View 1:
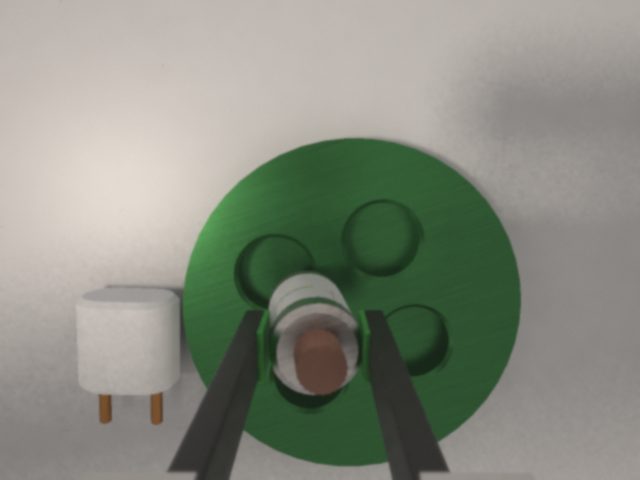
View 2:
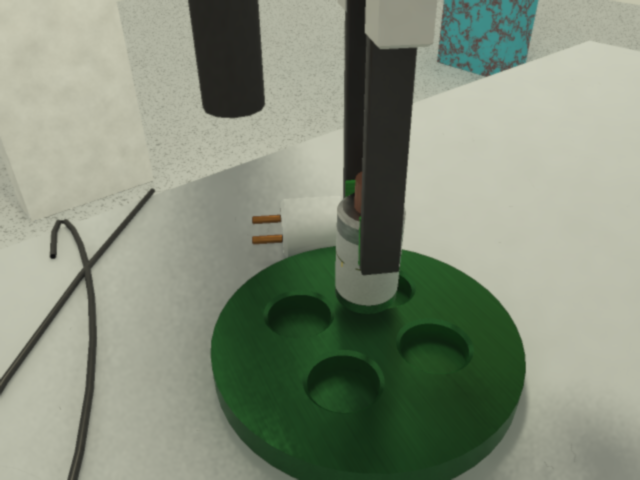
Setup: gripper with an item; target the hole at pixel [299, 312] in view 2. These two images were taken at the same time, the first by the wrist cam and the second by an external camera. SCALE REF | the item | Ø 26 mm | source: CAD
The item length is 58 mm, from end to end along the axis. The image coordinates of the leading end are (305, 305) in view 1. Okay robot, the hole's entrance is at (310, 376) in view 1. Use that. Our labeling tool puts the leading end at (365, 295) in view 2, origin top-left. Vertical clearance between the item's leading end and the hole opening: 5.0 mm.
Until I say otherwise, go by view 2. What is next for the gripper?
Tilt the item's back end 4° away from the camera, pivoting on its leading end. Shift the item 28.2 mm left and 6.1 mm towards the camera. Then push it straight in.

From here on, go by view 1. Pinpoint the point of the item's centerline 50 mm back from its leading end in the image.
(318, 357)

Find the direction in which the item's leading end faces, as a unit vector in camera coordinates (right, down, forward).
[-0.10, -0.15, 0.98]

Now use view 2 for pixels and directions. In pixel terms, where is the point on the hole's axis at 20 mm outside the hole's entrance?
(297, 276)

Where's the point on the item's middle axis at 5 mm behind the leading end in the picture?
(365, 286)

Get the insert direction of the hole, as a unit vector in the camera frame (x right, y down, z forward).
[0.01, 0.82, 0.58]

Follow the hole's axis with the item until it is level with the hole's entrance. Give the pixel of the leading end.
(364, 303)

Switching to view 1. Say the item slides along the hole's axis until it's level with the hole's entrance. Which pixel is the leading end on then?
(305, 301)
